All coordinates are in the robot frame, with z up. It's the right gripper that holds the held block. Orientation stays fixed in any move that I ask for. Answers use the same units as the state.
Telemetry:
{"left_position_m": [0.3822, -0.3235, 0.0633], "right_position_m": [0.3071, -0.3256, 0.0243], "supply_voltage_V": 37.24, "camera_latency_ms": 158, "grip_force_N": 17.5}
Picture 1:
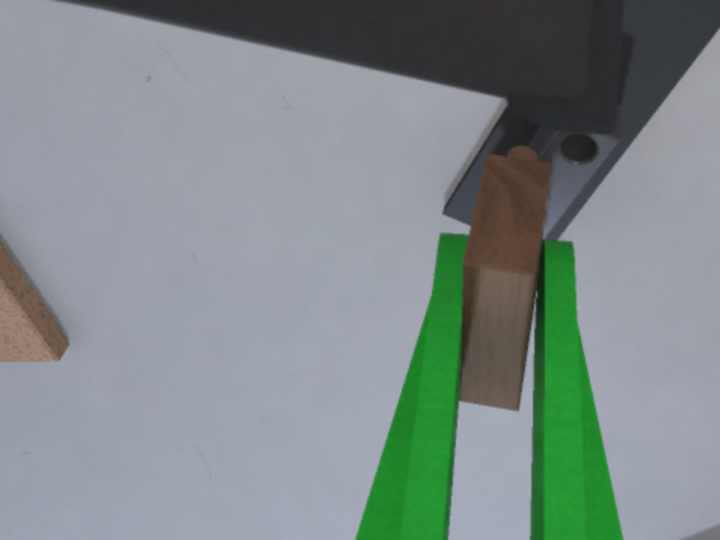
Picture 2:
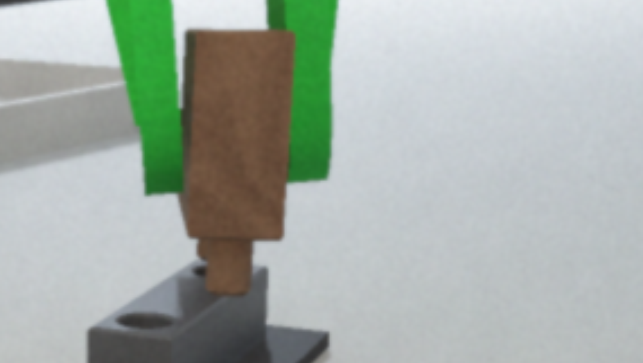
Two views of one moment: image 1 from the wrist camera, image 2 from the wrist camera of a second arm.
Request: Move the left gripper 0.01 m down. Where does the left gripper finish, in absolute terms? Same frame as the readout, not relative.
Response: [0.3822, -0.3235, 0.0533]

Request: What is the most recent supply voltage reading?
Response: 37.24 V
